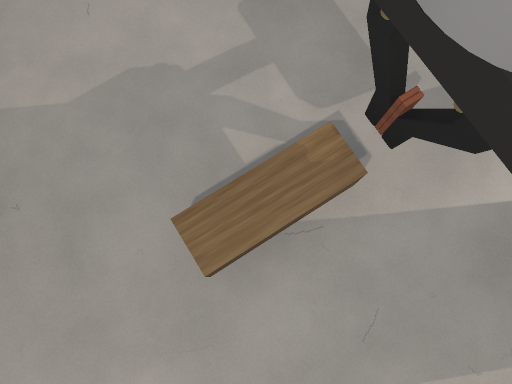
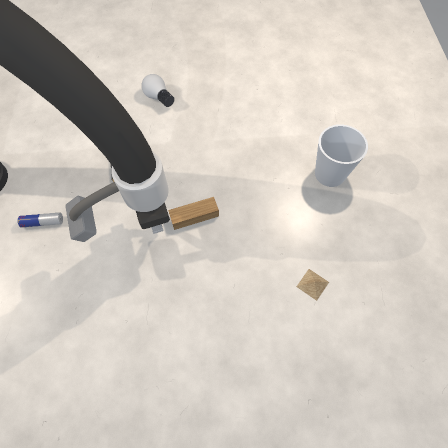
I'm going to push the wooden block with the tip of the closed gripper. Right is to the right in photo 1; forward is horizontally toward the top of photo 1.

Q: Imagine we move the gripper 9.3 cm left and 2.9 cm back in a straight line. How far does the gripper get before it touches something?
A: About 2.1 cm
